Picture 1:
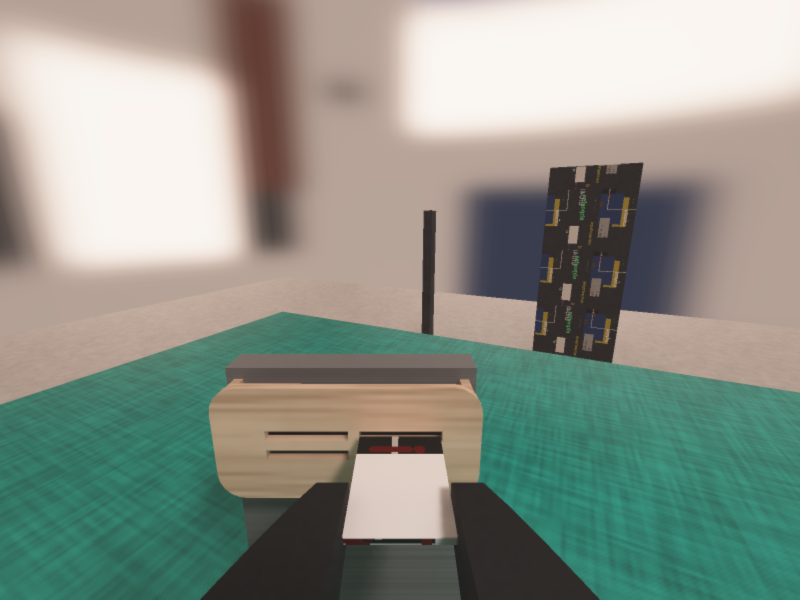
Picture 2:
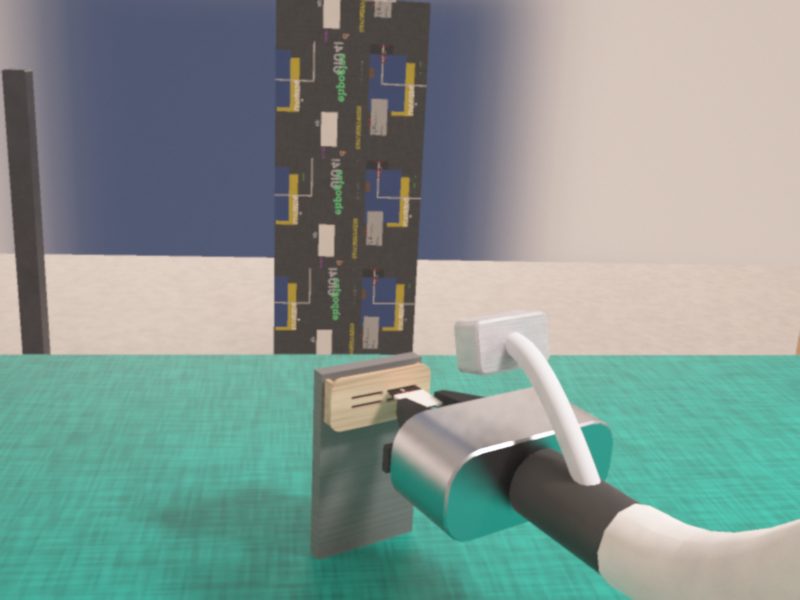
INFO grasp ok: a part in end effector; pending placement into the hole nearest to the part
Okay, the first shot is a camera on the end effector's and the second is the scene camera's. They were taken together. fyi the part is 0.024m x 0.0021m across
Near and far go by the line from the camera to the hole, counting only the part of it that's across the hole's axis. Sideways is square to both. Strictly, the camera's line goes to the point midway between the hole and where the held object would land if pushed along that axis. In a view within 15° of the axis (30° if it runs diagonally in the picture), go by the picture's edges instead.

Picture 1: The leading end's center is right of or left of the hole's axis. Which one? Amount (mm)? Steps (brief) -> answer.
Leading end at [400, 439], hole at [400, 436]
Gap along the axis ≈ 1.3 mm
Pushed straight in, it lands at [400, 436]
Its miss has a component of 0.9 px left
Scale that way ≈ 3.32 px/mm
Offset = 0.9 / 3.32 = 0.3 mm
=> left, 0.3 mm
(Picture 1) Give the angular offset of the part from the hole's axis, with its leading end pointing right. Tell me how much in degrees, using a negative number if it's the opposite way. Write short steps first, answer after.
Leading end at [400, 439]
30 mm back along its center line: [400, 532]
If it were straight, that would be at [399, 528]
The difference has a component of 0.4 px right
At about 4.69 px/mm, that's 0.4 / 4.69 = 0.1 mm
Its back end leans asin(0.1 / 30) = 0° that way
=> 0
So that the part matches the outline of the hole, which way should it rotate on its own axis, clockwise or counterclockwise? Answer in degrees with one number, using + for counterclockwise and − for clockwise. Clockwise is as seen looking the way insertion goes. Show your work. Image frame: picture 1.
Across its leading end, its midline runs from [359, 439] to [440, 439]
Matched to the hole, that would run from [359, 439] to [440, 439]
So it's rolled about 0°
=> 0
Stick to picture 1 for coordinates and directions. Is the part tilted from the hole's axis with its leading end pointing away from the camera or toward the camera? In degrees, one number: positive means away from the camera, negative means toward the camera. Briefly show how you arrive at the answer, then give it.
If it were straight, the part would be seen about 36° from end-on
It's seen about 38° from end-on
Its back end leans 38 - 36 = 2° away from the camera, so its leading end points toward the camera
=> -2
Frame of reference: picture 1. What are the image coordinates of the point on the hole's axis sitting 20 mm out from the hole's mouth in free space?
[400, 487]
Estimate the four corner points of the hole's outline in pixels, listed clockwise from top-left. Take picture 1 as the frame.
[359, 431], [442, 431], [442, 441], [359, 440]
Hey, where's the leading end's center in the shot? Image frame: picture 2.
[402, 389]
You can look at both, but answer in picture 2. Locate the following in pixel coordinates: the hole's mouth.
[401, 389]
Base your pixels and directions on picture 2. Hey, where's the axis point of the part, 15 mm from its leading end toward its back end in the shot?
[414, 397]
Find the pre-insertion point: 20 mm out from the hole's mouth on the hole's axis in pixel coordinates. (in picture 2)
[417, 398]
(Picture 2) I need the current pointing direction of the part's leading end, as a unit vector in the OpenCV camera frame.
[-0.55, -0.29, 0.78]
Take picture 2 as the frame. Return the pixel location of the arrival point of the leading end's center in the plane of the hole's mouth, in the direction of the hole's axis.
[401, 389]
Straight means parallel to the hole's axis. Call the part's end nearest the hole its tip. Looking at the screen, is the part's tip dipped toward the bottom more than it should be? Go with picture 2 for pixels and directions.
No
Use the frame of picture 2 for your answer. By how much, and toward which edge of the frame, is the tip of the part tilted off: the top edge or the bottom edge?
2° toward the top edge
